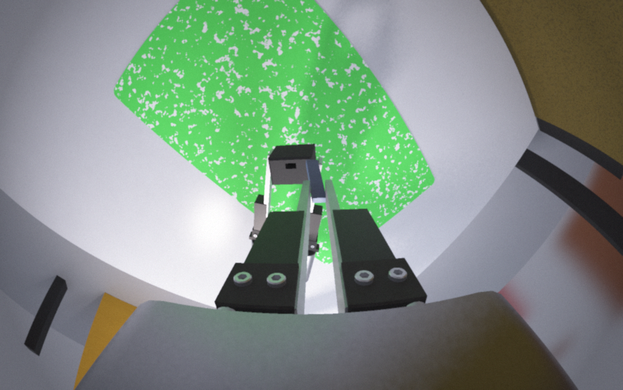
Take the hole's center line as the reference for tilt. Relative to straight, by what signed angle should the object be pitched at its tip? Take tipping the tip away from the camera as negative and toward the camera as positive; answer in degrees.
-12°

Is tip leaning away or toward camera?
toward

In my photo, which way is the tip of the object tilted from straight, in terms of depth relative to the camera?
Toward the camera

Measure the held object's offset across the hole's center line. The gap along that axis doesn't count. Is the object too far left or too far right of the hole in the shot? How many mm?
Right, 15 mm

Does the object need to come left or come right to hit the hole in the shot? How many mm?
Left, 15 mm

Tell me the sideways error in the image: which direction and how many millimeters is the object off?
Right, 15 mm

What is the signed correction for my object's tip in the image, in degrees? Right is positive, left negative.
16°

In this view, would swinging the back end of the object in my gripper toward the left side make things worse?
No

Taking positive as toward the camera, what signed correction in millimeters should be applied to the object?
-21 mm

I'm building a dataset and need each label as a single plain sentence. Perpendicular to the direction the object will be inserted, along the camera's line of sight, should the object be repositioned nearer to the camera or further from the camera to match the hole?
It should be repositioned further from the camera.

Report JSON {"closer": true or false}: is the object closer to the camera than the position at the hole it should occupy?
{"closer": true}
